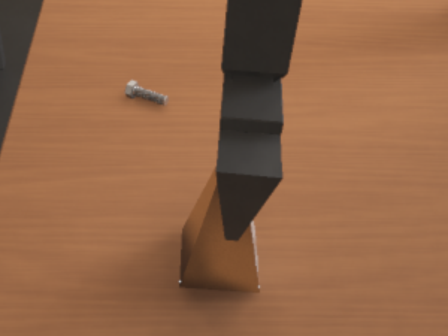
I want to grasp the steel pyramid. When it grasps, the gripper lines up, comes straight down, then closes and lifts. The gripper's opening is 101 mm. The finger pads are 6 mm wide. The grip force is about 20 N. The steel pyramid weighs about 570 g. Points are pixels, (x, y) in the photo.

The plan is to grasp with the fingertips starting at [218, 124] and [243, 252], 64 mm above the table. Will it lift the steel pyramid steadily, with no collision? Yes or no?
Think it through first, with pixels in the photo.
Way in: clear.
The fingers overlap it by 24 mm from their tips.
Width at the pads: 17 mm
Once gripped, the pads press on it about 15° from head-on.
Weight: about 570 g
Center of mass: [223, 231], 0 mm horizontally from the middle of where it's gripped
The pads can hold that.
Answer: Yes
